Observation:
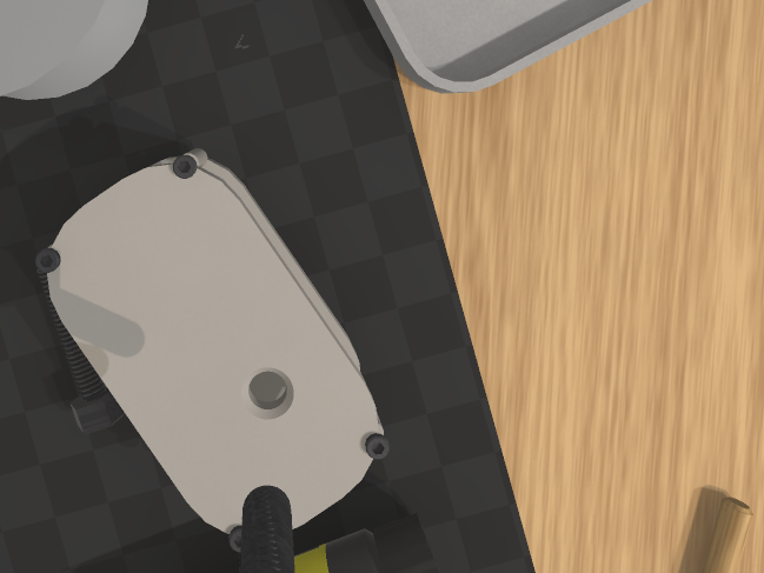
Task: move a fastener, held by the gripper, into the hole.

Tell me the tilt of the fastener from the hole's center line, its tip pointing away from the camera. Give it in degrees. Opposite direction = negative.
0.0

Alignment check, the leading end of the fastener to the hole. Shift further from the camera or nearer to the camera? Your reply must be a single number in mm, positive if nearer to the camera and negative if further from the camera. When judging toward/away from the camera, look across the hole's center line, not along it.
2
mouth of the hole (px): (267, 393)
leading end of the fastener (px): (267, 507)
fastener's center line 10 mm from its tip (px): (267, 551)
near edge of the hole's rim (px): (267, 374)
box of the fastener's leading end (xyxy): [243, 484, 290, 531]
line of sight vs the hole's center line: 24.4 deg
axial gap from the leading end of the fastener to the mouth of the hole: 37 mm
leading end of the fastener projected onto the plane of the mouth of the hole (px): (267, 402)
